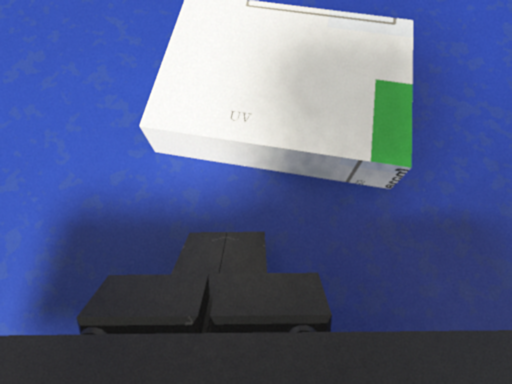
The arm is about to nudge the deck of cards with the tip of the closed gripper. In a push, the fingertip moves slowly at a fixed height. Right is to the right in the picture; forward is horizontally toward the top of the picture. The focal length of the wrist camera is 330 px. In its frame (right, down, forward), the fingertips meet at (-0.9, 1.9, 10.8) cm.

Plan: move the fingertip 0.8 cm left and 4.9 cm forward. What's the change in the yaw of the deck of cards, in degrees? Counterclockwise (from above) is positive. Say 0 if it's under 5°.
-16

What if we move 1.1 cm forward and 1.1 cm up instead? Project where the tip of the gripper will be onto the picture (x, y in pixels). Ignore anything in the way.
(227, 207)

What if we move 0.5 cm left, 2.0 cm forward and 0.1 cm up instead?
(213, 192)
